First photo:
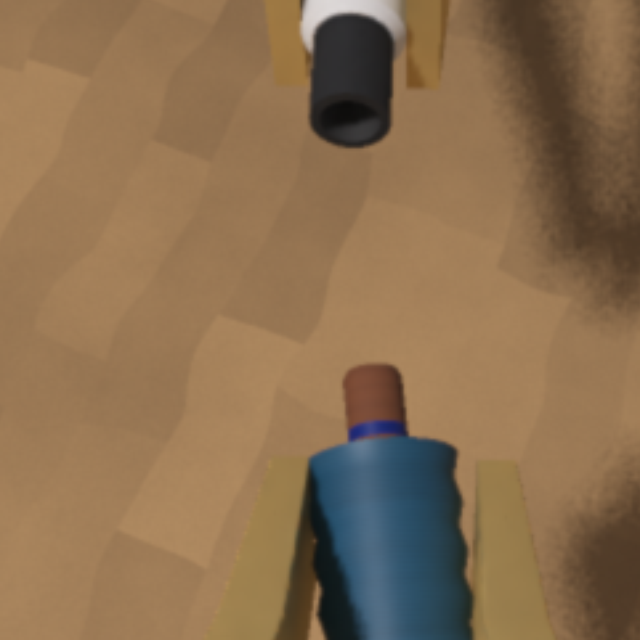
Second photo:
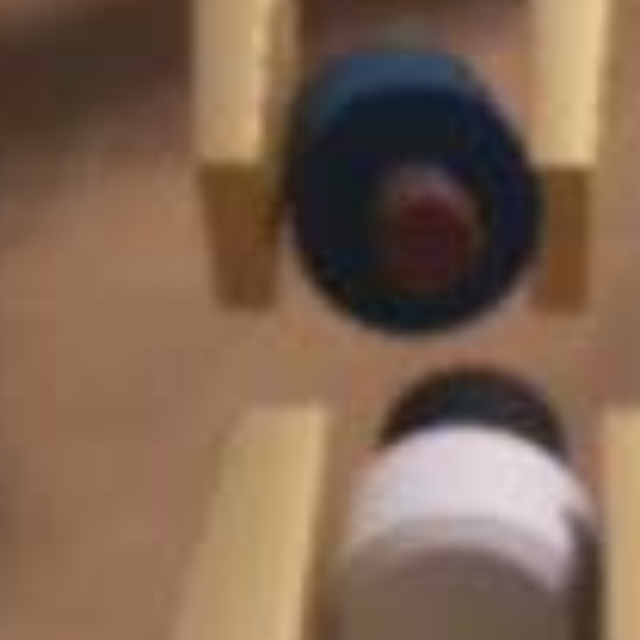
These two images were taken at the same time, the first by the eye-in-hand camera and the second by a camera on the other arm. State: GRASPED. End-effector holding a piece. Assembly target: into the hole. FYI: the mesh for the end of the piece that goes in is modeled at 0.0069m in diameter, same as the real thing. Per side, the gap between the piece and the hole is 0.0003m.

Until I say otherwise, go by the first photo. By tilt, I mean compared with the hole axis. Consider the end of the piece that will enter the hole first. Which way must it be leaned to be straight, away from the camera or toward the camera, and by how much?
Away from the camera, 6°
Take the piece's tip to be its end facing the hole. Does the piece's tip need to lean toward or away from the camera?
It needs to lean away from the camera.
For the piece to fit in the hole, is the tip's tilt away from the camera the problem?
No
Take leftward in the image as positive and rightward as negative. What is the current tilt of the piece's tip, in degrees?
8°
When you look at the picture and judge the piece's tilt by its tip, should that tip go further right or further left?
The tip should go further right.
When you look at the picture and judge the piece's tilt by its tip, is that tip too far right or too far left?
The tip is too far left.
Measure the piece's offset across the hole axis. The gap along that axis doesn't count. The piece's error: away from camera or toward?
Toward the camera.
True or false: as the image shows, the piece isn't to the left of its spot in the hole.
True
